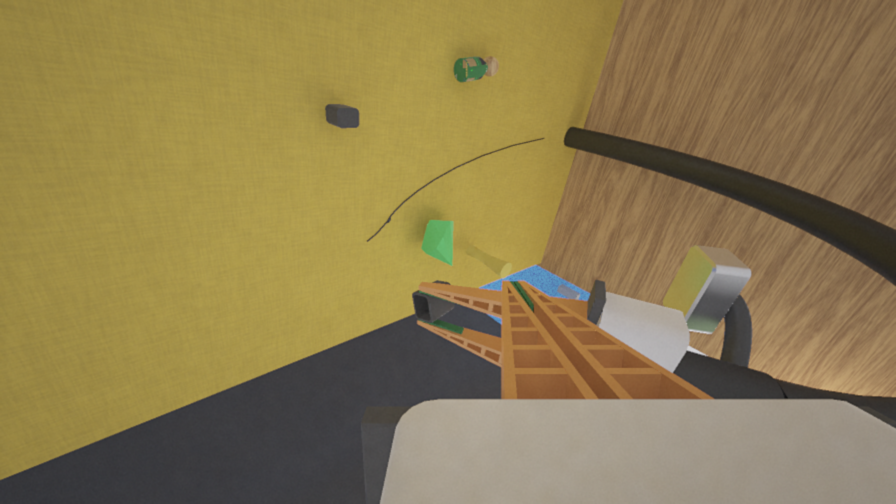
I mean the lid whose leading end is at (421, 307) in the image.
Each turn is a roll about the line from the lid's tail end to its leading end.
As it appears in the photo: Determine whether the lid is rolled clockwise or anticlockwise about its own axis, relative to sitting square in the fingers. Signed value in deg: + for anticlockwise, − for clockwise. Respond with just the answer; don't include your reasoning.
19
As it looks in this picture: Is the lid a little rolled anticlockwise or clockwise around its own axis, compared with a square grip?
anticlockwise
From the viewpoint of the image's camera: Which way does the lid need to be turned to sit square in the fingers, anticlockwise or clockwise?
clockwise
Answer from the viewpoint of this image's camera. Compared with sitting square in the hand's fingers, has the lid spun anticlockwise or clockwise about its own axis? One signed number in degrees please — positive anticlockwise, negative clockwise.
19
